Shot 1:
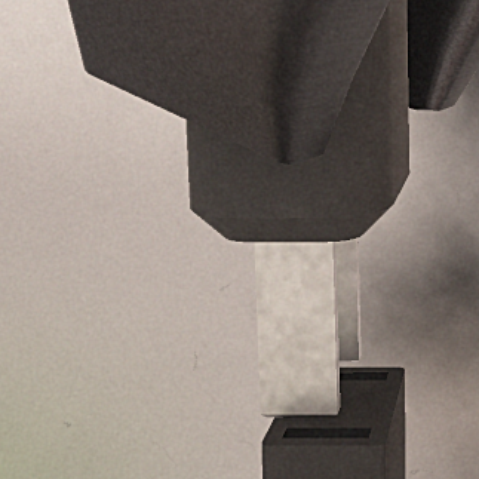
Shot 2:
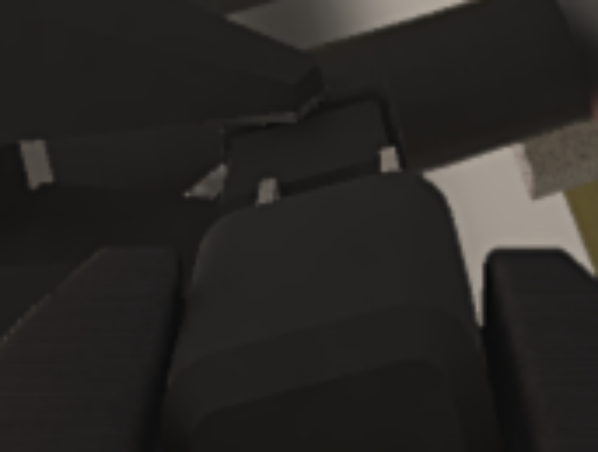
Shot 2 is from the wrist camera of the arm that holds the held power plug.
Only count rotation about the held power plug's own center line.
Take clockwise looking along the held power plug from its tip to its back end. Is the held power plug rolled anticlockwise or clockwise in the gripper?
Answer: Clockwise
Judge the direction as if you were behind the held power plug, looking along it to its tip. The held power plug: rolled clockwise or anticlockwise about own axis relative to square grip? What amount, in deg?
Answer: Anticlockwise, 15°
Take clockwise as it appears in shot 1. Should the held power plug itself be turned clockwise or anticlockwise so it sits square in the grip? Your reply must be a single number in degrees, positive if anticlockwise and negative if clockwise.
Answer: -15
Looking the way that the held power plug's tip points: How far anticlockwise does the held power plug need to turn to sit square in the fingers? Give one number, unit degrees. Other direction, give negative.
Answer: -15
